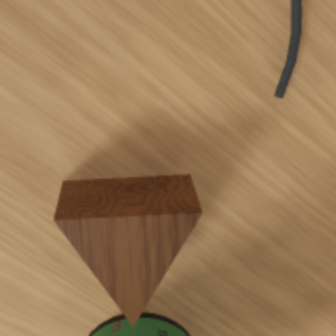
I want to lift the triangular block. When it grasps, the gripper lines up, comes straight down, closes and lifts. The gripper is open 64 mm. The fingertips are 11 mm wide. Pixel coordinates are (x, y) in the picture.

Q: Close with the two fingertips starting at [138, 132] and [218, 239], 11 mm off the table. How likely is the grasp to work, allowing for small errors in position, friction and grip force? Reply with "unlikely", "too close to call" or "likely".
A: too close to call
